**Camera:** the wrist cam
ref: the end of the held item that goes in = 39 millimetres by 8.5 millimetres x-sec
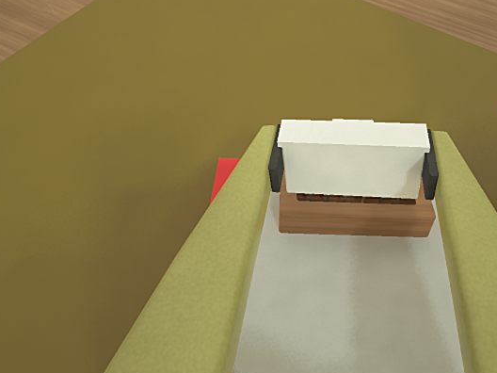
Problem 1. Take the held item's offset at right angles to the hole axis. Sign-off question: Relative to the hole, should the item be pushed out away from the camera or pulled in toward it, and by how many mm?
Out away from the camera, 6.9 mm

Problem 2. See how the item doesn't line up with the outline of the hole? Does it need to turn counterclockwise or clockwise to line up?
counterclockwise

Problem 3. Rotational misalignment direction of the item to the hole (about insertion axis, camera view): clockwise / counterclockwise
clockwise

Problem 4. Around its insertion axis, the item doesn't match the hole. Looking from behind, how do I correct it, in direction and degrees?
Counter-clockwise by 7°

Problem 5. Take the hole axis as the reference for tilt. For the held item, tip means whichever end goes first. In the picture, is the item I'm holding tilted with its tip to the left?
No

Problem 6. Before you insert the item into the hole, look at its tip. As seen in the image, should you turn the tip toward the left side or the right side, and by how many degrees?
The left side, 7 degrees

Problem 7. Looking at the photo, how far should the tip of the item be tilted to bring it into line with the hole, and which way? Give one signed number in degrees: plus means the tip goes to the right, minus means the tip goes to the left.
-7°

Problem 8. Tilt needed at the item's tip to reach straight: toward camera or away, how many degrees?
Toward, 2°

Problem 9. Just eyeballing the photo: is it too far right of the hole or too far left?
It's too far left.

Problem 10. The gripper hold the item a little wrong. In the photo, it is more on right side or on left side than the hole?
Left side

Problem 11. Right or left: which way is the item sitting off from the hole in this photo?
left
